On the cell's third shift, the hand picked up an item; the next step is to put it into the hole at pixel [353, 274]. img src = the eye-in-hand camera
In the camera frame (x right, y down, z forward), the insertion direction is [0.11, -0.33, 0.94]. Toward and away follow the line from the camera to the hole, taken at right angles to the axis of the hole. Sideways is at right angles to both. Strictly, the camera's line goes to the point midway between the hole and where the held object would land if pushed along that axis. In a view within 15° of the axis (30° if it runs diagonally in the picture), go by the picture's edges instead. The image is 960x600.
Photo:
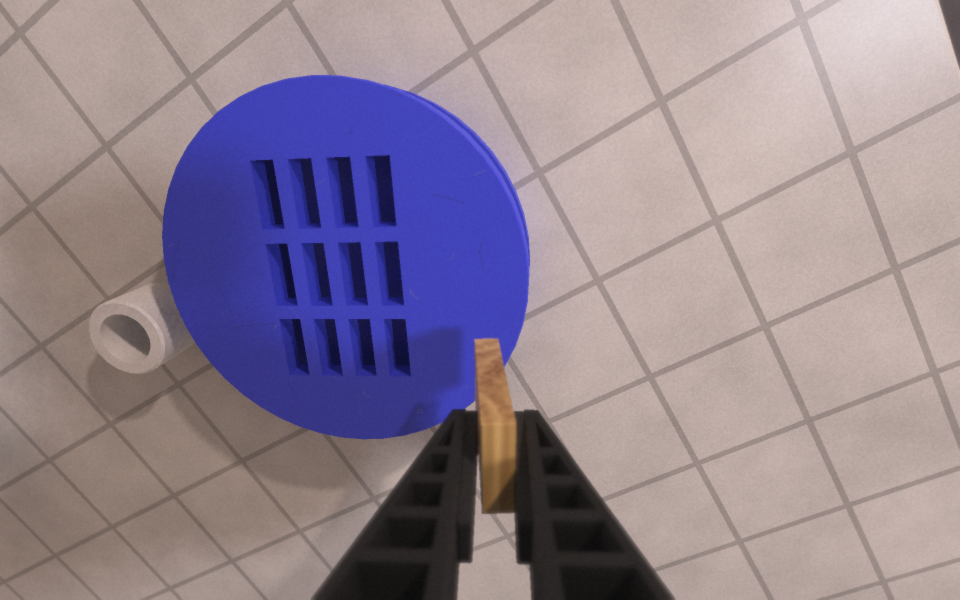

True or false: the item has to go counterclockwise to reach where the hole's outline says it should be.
True.
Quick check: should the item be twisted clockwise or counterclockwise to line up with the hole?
counterclockwise
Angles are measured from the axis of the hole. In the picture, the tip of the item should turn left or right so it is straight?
right
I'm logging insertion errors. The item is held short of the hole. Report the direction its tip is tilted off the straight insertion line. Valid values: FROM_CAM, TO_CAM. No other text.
FROM_CAM
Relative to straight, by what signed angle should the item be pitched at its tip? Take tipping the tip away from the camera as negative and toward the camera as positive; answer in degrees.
+8°
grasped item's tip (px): (486, 371)
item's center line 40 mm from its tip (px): (498, 467)
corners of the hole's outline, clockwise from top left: (337, 242), (360, 242), (368, 305), (346, 305)
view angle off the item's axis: 24°
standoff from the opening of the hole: 17.3 mm
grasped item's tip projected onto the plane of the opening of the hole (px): (492, 343)
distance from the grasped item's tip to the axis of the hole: 42.7 mm
